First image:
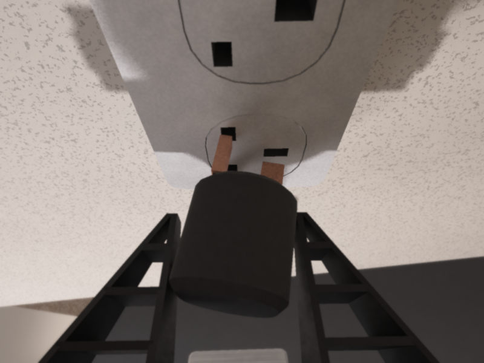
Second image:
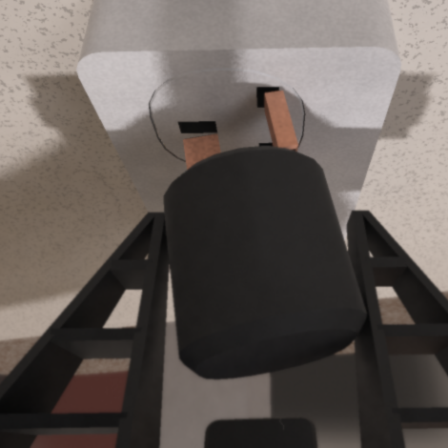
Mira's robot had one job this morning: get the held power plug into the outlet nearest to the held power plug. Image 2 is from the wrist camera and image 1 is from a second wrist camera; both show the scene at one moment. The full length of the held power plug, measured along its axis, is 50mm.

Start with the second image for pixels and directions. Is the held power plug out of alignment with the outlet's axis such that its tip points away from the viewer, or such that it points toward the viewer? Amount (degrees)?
away, 1°
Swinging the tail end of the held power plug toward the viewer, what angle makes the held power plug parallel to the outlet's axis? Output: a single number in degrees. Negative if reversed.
-1
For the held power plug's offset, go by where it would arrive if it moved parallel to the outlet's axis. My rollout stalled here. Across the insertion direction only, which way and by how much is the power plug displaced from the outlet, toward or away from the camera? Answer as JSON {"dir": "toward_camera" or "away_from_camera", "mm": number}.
{"dir": "toward_camera", "mm": 1.4}
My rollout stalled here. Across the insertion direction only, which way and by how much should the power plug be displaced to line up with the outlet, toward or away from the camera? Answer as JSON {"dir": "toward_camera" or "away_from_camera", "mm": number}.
{"dir": "away_from_camera", "mm": 1.4}
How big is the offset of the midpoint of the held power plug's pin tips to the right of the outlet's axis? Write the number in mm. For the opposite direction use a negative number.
0.9
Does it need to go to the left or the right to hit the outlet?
left
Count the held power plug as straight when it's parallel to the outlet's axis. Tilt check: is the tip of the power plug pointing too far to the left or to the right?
left
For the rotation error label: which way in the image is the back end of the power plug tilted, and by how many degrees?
Right, 10°
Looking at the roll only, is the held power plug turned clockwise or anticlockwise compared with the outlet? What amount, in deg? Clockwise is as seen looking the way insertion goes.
clockwise, 1°
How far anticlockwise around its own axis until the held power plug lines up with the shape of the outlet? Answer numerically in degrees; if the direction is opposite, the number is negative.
1
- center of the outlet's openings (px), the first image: [255, 152]
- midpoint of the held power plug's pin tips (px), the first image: [253, 162]
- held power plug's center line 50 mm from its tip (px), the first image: [227, 304]
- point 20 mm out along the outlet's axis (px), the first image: [257, 201]
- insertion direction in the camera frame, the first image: [-0.01, -0.86, 0.51]
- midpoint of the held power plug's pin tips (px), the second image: [232, 134]
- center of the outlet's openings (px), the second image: [229, 126]
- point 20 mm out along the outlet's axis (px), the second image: [226, 201]
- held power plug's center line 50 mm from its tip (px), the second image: [276, 355]
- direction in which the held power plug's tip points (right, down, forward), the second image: [-0.20, -0.84, 0.51]
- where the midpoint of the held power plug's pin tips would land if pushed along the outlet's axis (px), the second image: [233, 123]
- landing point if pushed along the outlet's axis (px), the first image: [252, 155]
